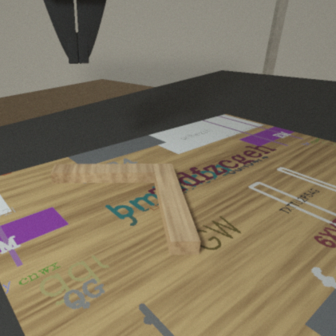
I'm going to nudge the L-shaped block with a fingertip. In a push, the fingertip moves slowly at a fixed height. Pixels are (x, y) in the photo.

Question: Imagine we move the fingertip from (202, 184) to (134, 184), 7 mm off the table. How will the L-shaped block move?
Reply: It slides along with almost no turn.
